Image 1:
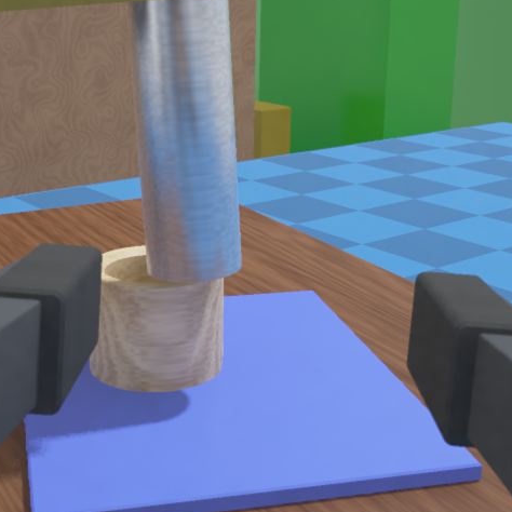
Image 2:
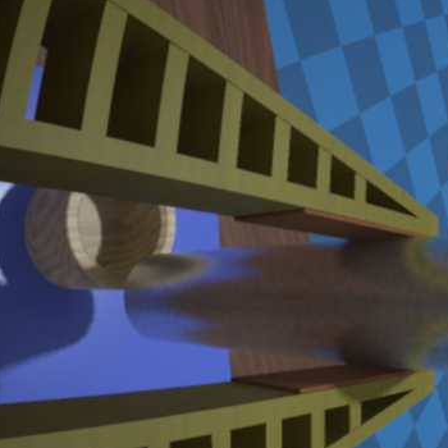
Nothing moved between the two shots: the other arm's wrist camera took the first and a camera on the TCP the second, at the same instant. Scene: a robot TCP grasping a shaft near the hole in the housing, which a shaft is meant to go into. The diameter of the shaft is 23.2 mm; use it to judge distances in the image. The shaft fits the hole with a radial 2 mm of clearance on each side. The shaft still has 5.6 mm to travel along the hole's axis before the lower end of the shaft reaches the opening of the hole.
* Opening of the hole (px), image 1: (155, 264)
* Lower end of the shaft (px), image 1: (194, 267)
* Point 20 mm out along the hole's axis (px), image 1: (155, 191)
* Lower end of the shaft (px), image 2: (160, 297)
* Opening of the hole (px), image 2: (124, 221)
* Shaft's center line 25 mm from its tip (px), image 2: (217, 298)
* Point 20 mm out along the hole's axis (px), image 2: (169, 214)
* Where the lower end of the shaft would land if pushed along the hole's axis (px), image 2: (148, 296)
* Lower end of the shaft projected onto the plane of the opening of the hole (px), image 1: (194, 288)

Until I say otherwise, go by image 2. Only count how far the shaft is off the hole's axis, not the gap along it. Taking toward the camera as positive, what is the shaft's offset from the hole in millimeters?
-7 mm

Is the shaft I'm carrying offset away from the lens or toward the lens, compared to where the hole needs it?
It's offset away from the lens.

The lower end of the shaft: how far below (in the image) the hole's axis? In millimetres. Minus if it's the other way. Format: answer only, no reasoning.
21

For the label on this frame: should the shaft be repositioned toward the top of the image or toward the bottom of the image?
Top

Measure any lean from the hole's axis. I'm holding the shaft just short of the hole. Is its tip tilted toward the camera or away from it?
Away from the camera.

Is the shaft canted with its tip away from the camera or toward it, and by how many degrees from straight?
Tip away from the camera, 4°
